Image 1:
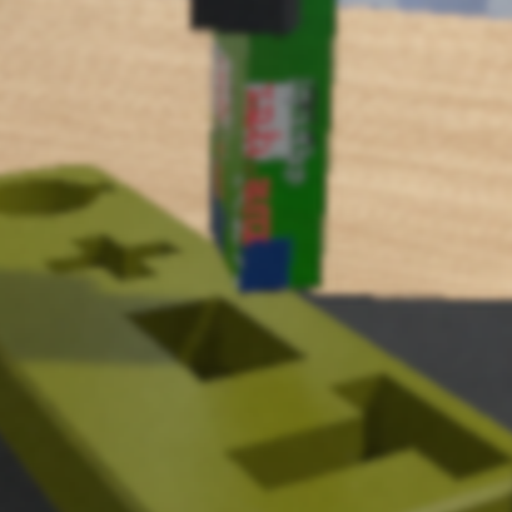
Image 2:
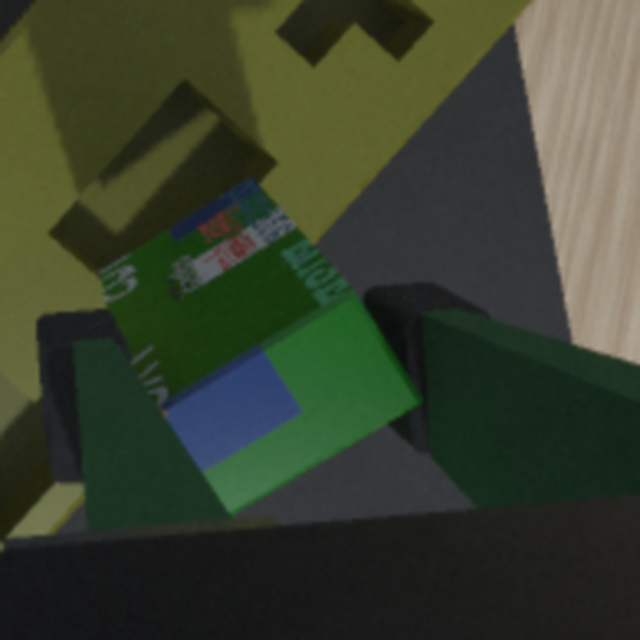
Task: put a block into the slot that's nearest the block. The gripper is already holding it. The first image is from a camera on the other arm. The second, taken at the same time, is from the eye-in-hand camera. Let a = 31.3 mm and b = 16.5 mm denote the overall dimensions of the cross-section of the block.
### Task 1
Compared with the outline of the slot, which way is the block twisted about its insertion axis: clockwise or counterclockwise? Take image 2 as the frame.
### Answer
It's twisted clockwise.

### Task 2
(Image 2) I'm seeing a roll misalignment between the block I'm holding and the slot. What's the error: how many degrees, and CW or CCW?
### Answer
15.6° CW

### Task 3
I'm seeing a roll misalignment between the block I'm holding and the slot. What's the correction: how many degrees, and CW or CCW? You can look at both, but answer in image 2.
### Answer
15.6° CCW

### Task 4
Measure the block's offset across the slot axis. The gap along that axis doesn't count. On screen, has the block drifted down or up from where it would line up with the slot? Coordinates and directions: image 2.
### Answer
Down

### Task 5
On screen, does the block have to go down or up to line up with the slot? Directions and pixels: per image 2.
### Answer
Up

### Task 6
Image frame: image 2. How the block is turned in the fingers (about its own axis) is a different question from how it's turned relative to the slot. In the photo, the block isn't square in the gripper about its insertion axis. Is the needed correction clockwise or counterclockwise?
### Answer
Clockwise

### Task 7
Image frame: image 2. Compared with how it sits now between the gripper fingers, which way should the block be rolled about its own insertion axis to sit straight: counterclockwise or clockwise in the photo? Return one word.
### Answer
clockwise

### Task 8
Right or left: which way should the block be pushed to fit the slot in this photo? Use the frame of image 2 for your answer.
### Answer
It should be pushed to the left.

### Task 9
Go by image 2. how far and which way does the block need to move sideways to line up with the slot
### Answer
4.3 mm left

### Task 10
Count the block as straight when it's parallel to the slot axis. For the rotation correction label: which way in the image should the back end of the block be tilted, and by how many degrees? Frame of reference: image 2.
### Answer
Right, 3.1°

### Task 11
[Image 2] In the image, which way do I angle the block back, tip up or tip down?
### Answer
Tip down

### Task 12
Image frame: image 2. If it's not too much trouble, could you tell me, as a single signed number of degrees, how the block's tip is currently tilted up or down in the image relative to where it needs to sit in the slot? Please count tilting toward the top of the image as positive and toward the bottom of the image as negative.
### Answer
+3.6°
